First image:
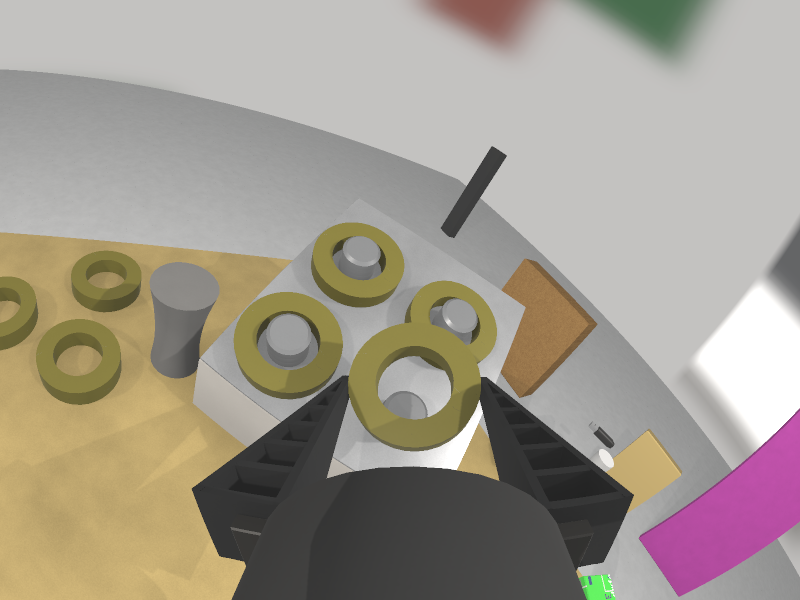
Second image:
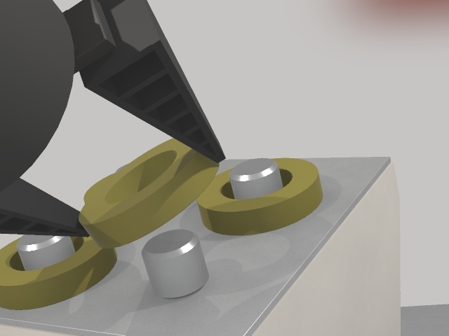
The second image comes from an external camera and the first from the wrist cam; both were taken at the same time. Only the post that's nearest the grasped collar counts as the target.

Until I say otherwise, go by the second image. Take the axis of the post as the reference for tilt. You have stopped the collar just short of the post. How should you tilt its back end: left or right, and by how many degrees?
Right, 18°
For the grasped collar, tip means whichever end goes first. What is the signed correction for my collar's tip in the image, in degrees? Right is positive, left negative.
-18°
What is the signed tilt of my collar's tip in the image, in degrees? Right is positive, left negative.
18°
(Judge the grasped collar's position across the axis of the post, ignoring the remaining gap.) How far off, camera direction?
7.3 mm too far from the camera.
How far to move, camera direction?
7.3 mm toward the camera.
